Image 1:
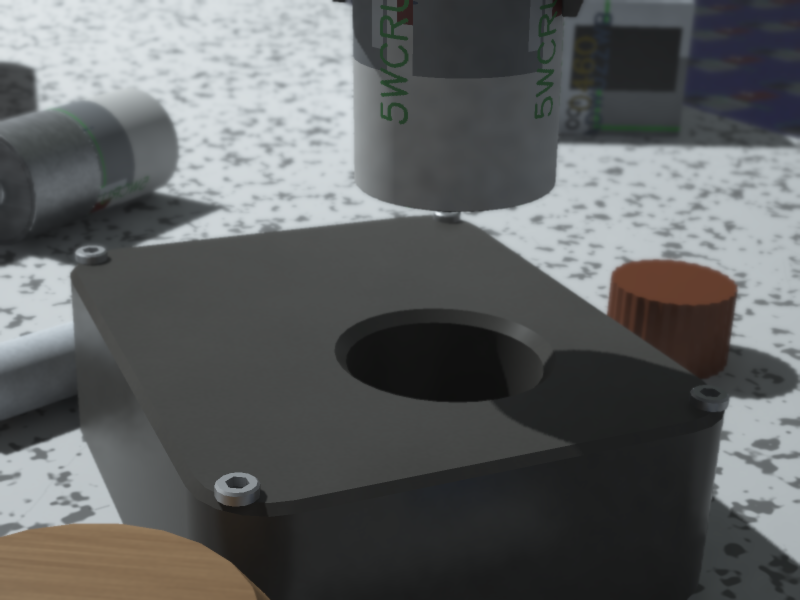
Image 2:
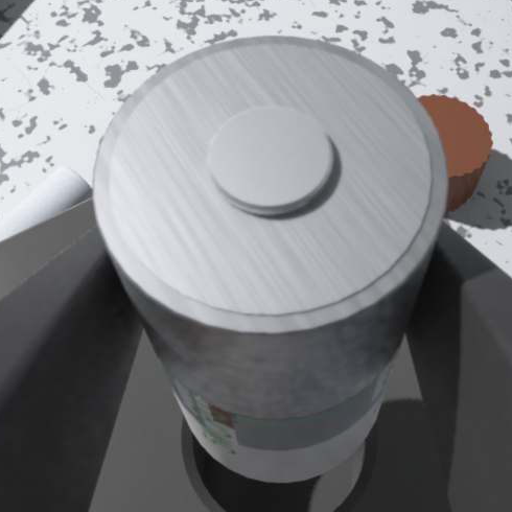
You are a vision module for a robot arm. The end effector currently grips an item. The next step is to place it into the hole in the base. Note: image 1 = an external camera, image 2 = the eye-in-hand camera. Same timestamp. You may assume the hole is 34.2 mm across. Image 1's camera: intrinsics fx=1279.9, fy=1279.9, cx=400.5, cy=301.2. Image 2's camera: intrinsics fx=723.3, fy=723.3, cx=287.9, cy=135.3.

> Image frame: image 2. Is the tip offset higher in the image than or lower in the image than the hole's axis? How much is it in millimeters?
1 mm higher

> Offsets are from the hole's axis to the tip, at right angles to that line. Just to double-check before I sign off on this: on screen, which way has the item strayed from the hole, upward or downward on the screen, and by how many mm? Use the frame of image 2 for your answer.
Upward, 1 mm

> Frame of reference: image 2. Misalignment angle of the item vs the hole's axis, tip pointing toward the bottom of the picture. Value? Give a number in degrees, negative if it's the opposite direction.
-0.8

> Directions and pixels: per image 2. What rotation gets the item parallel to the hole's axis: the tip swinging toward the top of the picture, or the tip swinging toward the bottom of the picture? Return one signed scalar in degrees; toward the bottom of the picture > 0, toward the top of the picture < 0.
0.8

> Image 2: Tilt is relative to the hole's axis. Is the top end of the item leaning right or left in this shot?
Left.
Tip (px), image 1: [454, 180]
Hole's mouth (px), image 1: [445, 351]
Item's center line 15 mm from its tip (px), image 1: [456, 90]
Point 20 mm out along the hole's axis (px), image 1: [451, 242]
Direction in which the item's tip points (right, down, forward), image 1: [0.00, 0.92, 0.39]
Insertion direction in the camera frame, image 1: [-0.04, 0.92, 0.38]
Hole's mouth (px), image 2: [279, 429]
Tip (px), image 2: [281, 371]
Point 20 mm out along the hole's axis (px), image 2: [281, 398]
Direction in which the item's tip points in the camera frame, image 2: [0.01, 0.58, 0.81]
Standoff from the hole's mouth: 30 mm
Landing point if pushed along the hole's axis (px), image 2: [279, 423]
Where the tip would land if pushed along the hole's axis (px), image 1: [445, 348]

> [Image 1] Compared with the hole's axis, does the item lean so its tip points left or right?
Right
